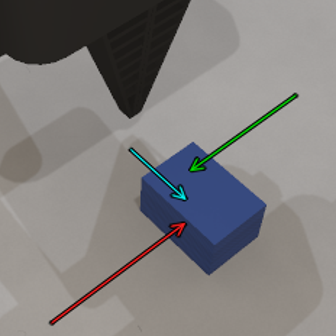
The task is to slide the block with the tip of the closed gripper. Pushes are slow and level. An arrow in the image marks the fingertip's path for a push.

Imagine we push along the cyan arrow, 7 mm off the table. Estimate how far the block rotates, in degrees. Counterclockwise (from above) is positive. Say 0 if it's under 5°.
0
